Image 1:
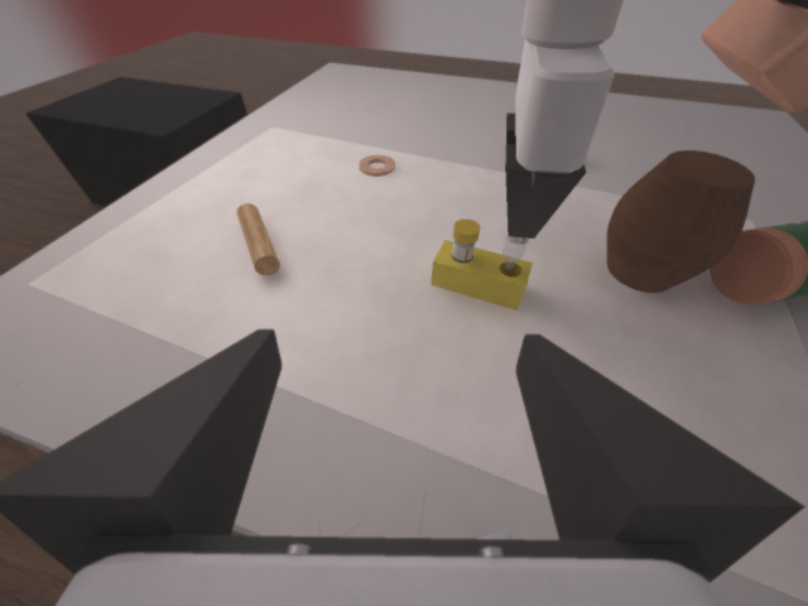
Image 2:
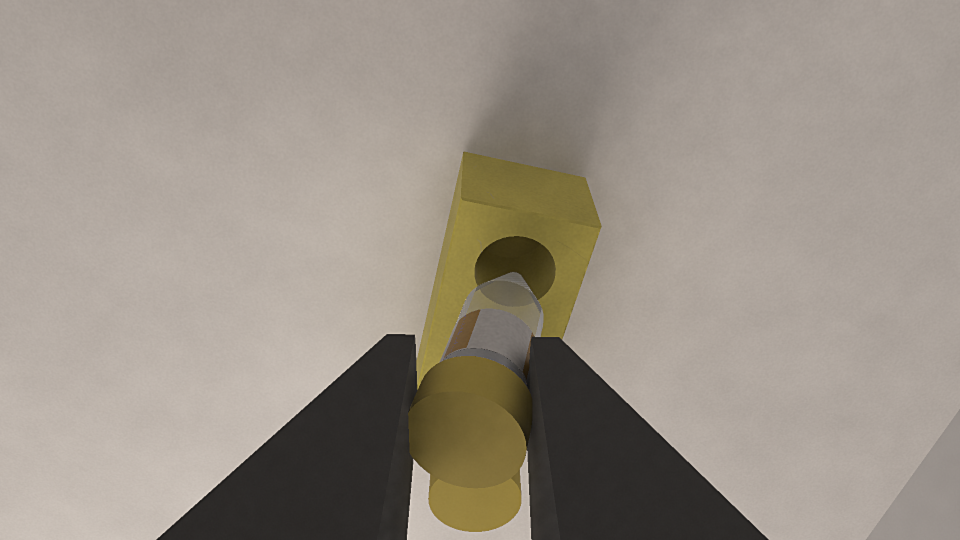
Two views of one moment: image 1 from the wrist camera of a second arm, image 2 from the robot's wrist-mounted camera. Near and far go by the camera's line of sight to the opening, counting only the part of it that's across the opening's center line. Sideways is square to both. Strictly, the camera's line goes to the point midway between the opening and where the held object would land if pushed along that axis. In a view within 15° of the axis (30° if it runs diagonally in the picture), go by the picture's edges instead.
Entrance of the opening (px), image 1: (510, 269)
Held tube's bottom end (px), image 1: (508, 268)
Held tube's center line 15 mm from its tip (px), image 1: (513, 251)
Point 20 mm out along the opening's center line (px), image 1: (517, 249)
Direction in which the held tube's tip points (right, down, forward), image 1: [-0.06, 0.79, 0.61]
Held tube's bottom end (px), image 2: (514, 280)
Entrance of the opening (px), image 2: (515, 272)
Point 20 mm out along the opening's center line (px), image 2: (519, 323)
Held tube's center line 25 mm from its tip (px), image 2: (494, 343)
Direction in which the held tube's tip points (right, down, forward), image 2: [0.19, -0.48, 0.85]
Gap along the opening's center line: 0.1 cm
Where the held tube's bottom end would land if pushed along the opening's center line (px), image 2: (514, 279)
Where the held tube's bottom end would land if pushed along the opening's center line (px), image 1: (508, 268)
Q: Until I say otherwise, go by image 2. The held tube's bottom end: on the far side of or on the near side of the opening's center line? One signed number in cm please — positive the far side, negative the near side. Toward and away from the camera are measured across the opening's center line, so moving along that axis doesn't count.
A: 0.2
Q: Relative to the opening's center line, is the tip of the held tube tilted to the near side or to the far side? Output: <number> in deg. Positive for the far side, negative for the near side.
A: 2.1
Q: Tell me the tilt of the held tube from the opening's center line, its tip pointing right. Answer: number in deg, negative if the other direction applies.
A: 10.9
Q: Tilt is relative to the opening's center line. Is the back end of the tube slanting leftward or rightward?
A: It slants leftward.
